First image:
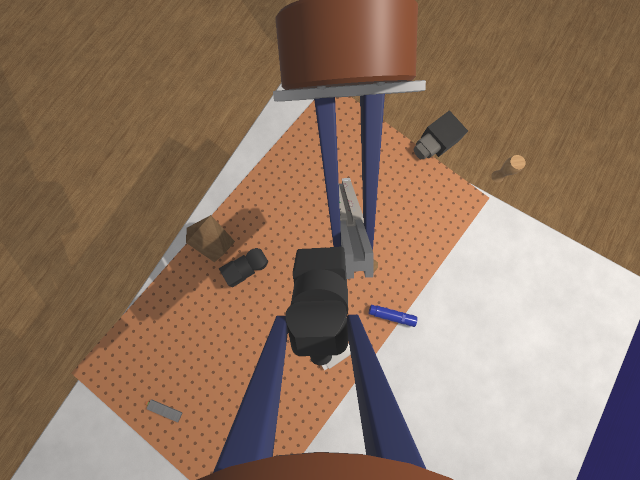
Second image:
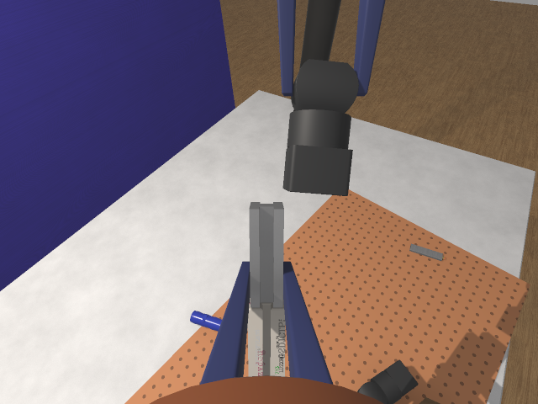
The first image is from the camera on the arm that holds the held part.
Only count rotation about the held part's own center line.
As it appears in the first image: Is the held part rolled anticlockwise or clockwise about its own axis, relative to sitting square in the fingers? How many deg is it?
Anticlockwise, 5°
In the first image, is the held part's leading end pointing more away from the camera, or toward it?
Away
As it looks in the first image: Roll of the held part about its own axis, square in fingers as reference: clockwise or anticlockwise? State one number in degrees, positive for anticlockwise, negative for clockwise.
+5
